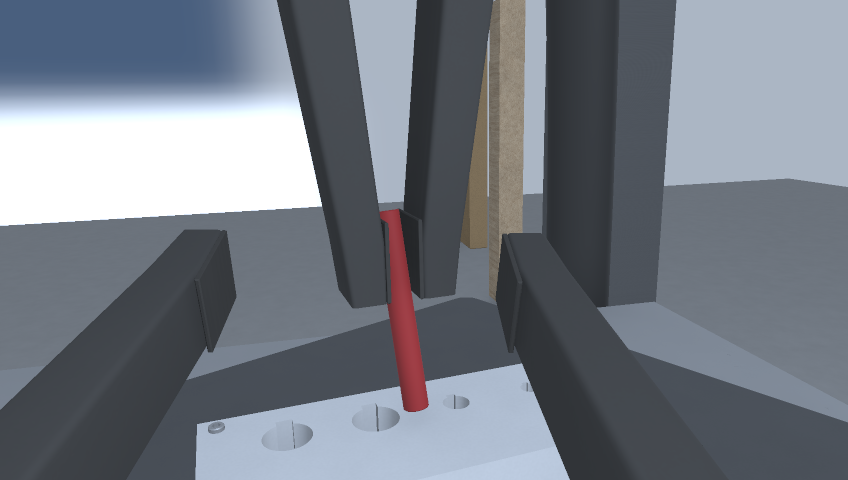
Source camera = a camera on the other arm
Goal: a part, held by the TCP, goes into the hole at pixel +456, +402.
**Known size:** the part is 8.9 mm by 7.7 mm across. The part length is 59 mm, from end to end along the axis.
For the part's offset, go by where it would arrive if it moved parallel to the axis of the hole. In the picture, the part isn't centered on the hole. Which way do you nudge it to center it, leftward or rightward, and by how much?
Rightward, 12.3 mm

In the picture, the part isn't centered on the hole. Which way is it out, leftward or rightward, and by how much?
Leftward, 12.3 mm

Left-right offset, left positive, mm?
12.3 mm

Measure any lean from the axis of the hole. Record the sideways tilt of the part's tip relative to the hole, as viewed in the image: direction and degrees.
Right, 7°

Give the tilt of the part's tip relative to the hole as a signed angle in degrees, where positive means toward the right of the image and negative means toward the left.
+7°

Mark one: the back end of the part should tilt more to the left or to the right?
right

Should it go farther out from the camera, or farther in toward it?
Farther out from the camera, 10.2 mm.

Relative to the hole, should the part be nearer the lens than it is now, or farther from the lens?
Farther

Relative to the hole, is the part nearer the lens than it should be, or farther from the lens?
Nearer

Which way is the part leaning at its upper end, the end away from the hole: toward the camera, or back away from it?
Back away from it

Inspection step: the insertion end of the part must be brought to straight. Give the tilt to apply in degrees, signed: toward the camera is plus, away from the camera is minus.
-9°

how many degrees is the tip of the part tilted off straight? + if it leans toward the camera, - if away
+9°
